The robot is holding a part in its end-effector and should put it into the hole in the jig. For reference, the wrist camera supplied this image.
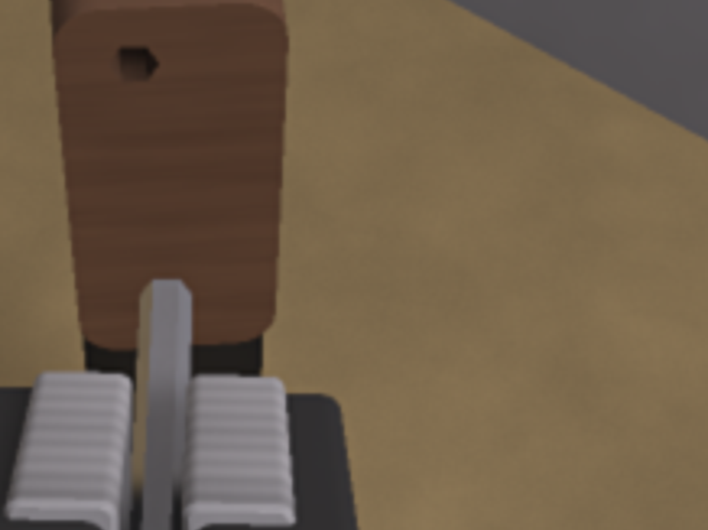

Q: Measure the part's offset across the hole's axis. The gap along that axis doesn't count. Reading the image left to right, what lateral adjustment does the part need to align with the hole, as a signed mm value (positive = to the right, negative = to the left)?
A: -1.6 mm

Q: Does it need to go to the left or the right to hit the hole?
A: left

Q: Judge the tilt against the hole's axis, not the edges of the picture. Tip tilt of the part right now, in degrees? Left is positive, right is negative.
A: -5.0°

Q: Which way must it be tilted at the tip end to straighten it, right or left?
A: left

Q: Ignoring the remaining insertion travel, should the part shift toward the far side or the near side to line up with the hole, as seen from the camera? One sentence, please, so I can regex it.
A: It should shift toward the near side.

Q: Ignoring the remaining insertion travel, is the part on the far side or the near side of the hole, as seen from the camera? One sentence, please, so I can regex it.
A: It is on the far side.

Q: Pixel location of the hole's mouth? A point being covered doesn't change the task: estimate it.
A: (133, 64)

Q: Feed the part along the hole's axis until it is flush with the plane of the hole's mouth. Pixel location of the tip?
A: (149, 75)

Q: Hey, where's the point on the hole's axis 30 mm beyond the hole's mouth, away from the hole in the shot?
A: (148, 274)

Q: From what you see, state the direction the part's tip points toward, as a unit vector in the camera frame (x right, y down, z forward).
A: [0.01, -0.81, 0.59]

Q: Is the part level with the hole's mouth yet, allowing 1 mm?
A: No

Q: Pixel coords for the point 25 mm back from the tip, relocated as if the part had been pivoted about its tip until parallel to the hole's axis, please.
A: (182, 500)

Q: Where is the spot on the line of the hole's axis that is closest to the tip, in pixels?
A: (149, 282)

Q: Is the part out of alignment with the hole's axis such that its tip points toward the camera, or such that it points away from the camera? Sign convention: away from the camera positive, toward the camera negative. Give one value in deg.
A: 2.5

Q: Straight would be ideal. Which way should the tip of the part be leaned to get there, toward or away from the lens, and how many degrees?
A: Toward the lens, 2.5°

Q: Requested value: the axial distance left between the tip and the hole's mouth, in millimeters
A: 31.0 mm

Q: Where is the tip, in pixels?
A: (166, 292)
